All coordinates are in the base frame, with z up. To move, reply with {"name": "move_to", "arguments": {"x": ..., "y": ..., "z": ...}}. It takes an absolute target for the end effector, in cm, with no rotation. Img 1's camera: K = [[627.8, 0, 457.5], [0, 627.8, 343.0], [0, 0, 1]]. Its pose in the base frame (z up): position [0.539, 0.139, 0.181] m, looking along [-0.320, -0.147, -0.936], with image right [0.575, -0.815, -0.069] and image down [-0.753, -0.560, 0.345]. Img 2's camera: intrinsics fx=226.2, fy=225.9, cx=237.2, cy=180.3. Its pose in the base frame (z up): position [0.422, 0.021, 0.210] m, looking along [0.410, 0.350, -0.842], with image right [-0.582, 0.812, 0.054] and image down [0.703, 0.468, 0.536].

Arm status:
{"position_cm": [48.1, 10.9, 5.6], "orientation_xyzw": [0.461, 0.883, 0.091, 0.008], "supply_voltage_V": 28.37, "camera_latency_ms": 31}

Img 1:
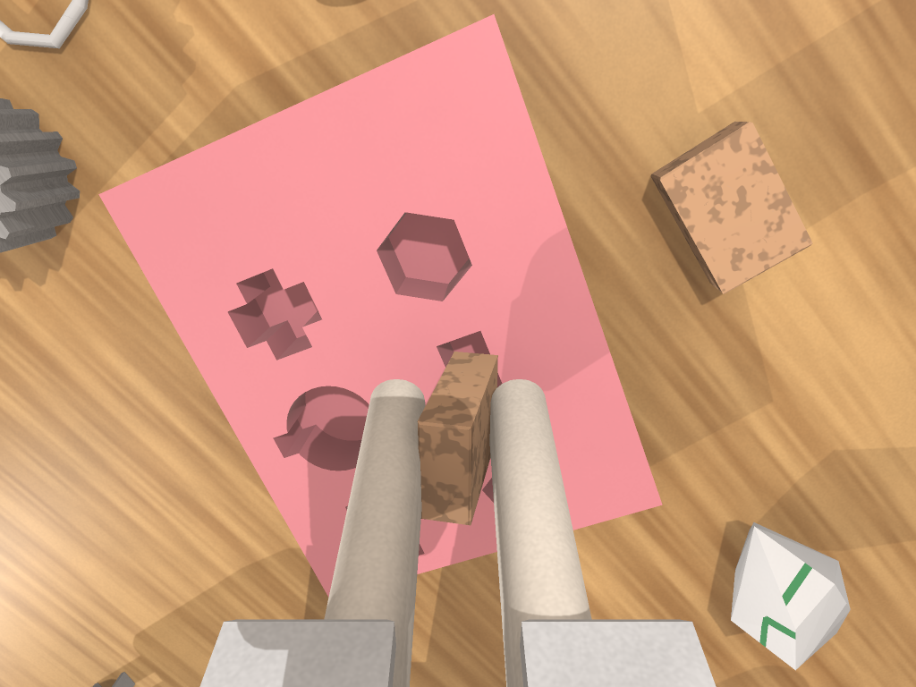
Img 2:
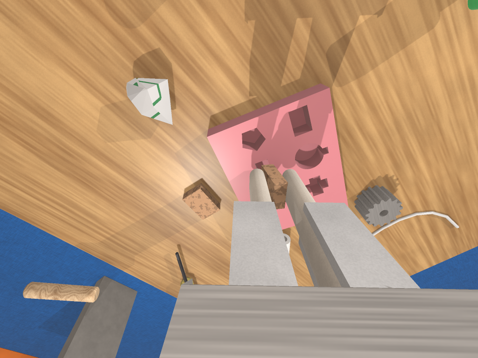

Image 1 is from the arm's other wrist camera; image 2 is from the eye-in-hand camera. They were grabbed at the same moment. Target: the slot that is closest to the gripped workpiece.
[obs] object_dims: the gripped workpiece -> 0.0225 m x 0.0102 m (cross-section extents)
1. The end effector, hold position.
{"name": "move_to", "arguments": {"x": 48.1, "y": 10.9, "z": 5.6}}

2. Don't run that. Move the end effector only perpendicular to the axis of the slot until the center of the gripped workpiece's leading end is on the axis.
{"name": "move_to", "arguments": {"x": 48.1, "y": 11.0, "z": 5.6}}
